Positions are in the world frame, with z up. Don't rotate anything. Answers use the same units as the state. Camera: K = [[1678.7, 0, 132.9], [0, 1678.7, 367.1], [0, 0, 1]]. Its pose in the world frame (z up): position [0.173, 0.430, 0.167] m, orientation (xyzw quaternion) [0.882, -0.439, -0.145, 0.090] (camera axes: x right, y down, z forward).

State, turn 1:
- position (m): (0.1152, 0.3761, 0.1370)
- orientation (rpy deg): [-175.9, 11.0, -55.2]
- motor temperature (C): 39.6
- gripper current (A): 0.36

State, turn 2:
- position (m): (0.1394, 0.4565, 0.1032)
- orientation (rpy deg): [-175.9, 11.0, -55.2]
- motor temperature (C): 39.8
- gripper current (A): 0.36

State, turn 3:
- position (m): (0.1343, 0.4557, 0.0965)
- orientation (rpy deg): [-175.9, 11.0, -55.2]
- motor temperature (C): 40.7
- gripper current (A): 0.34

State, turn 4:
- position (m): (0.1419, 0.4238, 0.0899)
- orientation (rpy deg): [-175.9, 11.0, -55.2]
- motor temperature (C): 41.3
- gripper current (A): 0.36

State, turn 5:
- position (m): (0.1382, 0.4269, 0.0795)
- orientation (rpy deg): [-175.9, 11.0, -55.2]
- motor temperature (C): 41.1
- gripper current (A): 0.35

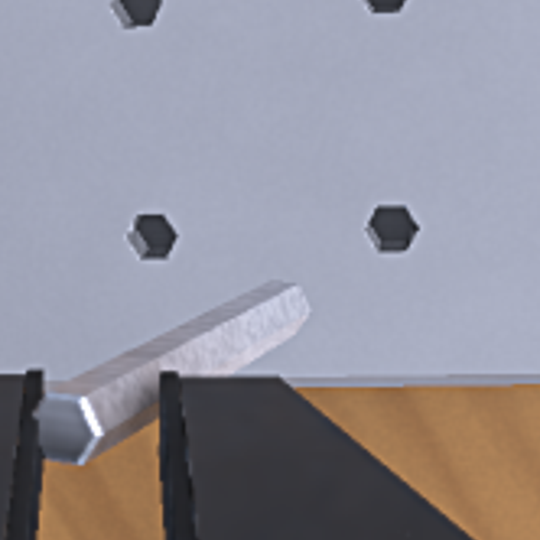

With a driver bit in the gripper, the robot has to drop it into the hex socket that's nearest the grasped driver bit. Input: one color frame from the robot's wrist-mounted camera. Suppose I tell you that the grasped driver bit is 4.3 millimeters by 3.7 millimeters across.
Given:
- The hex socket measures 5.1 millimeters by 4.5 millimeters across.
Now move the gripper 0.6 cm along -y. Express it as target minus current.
(0.0000, -0.0060, 0.0000)
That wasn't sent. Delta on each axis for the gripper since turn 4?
(-0.0037, 0.0031, -0.0104)
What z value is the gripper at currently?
0.0795
